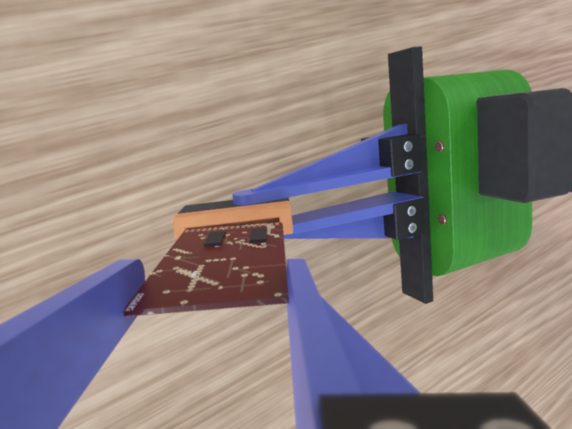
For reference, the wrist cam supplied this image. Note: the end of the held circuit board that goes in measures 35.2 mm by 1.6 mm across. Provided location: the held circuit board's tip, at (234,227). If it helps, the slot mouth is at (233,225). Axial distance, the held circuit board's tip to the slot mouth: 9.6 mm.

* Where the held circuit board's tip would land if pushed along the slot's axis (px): (236,221)
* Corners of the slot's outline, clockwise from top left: (186,228), (279,217), (279,223), (186,234)
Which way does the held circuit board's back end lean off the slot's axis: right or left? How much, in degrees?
0.0 deg
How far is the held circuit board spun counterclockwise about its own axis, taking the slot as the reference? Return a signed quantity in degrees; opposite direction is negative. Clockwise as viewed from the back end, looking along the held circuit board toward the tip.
-2.2
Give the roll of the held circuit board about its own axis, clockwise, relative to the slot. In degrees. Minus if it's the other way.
2.2
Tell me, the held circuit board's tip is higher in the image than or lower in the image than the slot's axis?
Higher
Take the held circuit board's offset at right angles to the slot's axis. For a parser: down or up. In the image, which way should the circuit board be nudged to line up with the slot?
down
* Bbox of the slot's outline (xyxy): [186, 217, 279, 234]
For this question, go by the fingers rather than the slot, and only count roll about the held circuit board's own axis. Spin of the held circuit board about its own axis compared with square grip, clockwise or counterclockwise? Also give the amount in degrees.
4.7 deg counterclockwise
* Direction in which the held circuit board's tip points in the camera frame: [-0.02, -0.21, 0.98]
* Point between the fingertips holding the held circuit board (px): (216,279)
